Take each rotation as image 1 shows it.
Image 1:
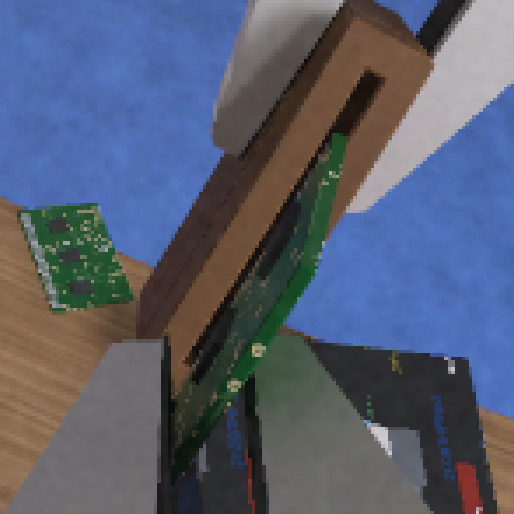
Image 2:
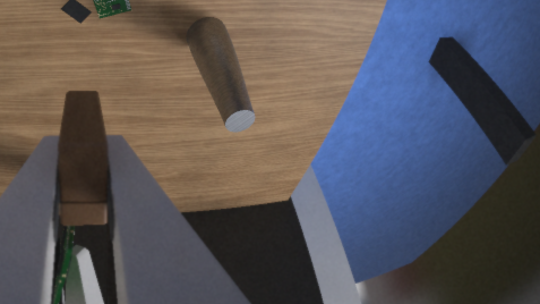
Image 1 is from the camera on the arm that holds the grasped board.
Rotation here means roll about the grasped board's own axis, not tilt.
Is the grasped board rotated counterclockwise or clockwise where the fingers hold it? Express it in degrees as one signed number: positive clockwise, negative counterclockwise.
30

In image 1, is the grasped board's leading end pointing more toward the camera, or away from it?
away
